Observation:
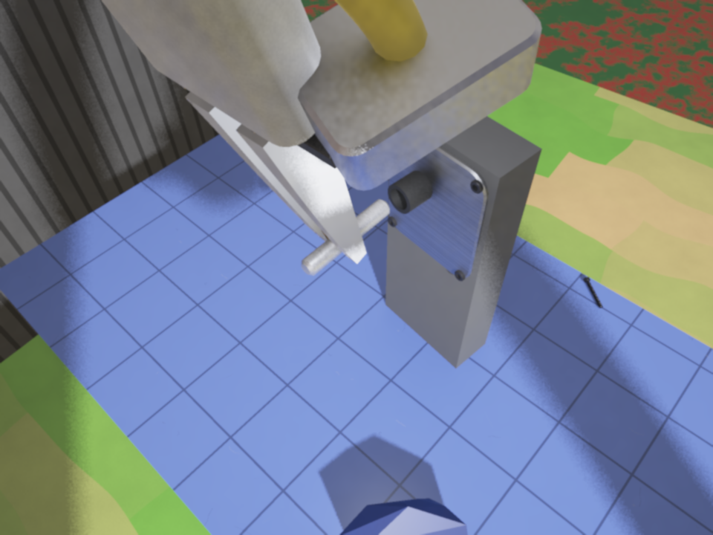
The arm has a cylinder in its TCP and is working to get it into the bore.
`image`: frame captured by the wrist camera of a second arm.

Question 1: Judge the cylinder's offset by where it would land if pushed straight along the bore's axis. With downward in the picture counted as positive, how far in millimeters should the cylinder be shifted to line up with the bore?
+1 mm
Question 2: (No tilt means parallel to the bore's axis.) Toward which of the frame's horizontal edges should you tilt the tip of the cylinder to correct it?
Toward the bottom edge
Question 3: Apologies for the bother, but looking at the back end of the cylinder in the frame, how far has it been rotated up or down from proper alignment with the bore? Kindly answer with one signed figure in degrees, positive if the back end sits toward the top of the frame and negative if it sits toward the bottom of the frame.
-5°
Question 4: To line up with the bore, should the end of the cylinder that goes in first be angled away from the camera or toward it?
toward
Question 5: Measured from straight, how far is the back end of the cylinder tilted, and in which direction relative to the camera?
4°, toward the camera
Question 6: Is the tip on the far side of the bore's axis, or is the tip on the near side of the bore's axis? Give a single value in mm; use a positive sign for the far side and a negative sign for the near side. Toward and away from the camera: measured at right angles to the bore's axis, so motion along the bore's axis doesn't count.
2
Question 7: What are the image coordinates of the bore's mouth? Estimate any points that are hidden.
x=398, y=199
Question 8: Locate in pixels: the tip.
x=384, y=205
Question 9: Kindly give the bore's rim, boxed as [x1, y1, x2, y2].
[390, 188, 406, 209]
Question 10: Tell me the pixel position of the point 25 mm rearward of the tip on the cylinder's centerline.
x=351, y=232
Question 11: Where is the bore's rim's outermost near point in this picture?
x=403, y=196
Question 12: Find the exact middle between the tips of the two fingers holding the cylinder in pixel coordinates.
x=343, y=246
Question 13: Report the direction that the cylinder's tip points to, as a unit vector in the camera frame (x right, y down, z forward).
[0.68, -0.58, 0.44]
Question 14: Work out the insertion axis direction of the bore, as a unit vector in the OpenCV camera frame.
[0.76, -0.52, 0.39]
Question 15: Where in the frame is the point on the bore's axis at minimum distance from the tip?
x=388, y=206
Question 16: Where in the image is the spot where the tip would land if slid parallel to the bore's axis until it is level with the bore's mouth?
x=395, y=198
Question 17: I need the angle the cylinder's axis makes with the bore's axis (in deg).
6
